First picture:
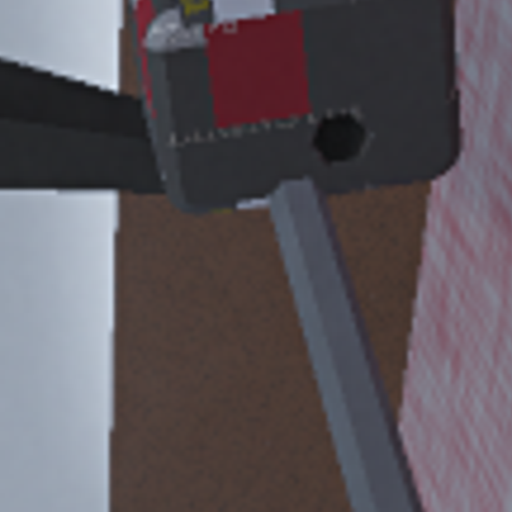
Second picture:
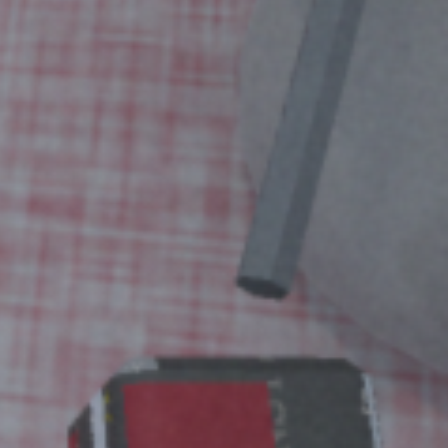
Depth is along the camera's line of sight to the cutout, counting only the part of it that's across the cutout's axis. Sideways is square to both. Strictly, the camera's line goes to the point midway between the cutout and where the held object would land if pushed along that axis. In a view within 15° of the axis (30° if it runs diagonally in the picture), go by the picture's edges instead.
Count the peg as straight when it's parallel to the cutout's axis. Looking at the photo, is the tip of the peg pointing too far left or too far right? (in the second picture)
It's pointing too far left.

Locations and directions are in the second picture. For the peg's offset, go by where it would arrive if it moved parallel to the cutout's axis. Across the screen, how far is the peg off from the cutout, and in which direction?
3.7 mm to the right

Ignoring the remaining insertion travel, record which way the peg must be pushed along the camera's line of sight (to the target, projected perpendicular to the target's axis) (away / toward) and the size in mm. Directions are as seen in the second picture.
Away, 7.3 mm

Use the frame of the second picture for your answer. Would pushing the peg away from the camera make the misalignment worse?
No
